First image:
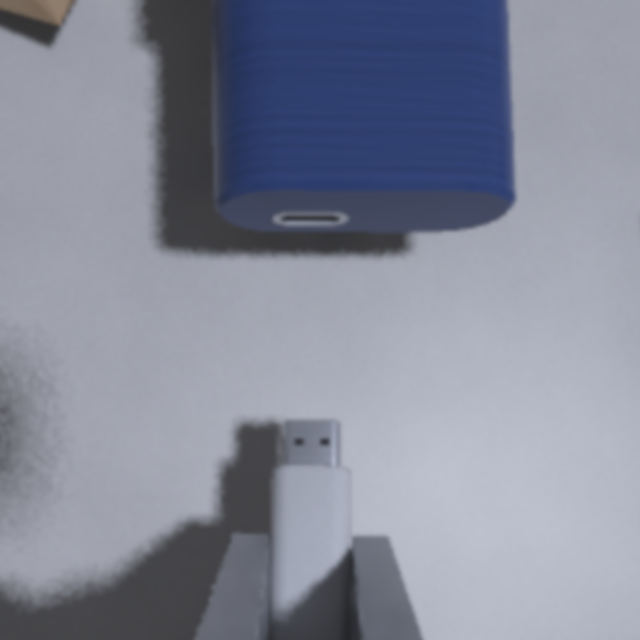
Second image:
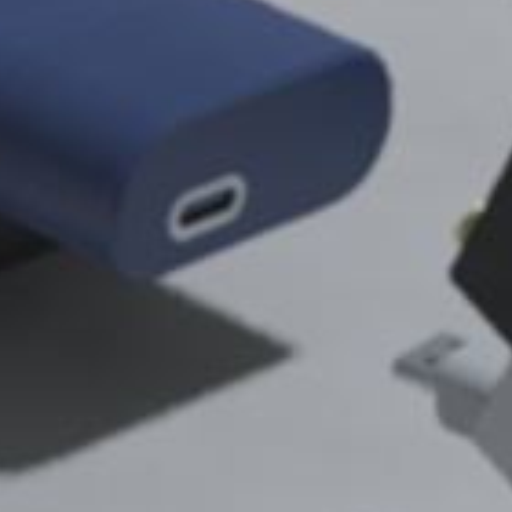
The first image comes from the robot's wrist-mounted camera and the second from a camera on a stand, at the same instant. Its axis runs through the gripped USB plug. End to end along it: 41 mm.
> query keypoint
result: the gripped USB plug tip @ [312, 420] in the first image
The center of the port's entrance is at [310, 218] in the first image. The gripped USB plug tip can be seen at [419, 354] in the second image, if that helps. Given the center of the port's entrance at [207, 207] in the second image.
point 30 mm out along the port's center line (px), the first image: [314, 429]
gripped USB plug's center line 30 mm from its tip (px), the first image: [309, 633]
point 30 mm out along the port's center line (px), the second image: [436, 318]
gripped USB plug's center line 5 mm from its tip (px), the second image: [457, 370]
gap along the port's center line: 28.4 mm
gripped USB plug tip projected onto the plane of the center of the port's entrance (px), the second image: [204, 248]
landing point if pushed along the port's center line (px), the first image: [308, 229]
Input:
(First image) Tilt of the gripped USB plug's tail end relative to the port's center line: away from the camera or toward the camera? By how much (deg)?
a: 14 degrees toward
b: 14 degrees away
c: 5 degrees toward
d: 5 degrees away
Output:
c
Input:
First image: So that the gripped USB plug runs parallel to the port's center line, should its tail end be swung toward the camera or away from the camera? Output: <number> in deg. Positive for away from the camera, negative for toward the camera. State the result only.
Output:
5
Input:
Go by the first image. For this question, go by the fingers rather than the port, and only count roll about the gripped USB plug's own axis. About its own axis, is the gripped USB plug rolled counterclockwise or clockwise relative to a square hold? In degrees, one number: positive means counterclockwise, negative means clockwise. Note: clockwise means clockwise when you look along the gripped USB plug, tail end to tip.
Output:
2
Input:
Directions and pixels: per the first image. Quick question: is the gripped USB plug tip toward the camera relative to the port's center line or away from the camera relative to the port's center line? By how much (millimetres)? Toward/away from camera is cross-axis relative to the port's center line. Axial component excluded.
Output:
away, 4.5 mm
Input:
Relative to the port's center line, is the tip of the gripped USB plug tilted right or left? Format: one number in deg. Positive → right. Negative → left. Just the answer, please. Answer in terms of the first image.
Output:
2
